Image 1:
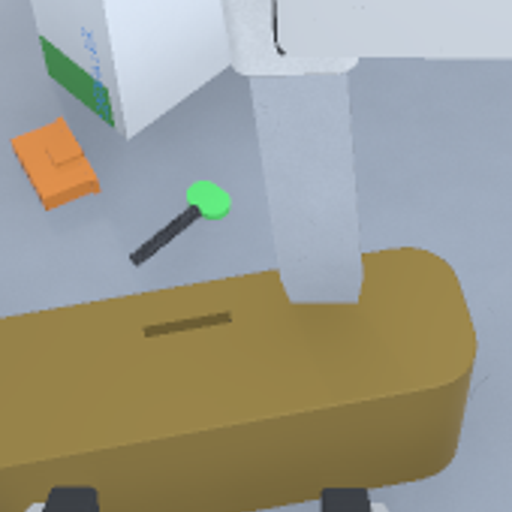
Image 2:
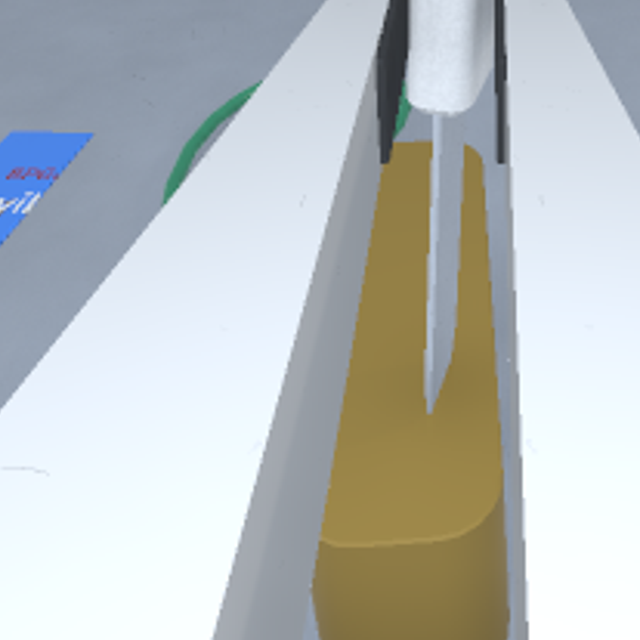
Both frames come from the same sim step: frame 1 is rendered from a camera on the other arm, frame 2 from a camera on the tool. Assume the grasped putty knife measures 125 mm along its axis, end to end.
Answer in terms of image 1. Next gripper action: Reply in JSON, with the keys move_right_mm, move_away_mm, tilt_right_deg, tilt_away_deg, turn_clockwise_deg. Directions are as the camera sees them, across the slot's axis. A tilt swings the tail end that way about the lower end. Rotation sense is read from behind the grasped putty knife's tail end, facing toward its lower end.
{"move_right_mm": -30.0, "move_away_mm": -3.4, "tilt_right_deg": 4, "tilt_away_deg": -5, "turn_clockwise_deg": -16}
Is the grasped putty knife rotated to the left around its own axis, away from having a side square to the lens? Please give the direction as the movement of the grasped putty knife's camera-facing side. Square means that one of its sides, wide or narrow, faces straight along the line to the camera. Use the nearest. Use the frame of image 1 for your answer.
Yes
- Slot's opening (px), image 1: (187, 324)
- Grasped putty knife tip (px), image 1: (324, 300)
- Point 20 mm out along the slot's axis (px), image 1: (179, 268)
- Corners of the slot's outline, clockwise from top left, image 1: (143, 327), (229, 311), (231, 322), (145, 337)
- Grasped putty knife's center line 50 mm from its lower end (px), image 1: (304, 127)
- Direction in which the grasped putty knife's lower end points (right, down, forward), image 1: [0.10, 0.51, 0.85]
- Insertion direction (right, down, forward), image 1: [0.02, 0.45, 0.89]
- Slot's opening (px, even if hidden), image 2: (443, 278)
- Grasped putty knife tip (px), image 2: (439, 385)
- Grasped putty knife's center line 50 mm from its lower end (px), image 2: (448, 167)
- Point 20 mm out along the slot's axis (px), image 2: (438, 207)
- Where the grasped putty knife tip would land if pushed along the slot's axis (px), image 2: (439, 388)
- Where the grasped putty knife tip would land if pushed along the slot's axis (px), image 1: (324, 303)
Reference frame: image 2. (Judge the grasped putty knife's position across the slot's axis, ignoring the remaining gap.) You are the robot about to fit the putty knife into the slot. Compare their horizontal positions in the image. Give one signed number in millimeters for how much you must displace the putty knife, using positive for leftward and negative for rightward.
-2.6 mm
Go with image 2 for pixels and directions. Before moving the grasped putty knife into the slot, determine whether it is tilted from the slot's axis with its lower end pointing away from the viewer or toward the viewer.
Toward
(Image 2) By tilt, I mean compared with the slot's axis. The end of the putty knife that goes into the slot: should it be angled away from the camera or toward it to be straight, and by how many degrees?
Away from the camera, 3.4°
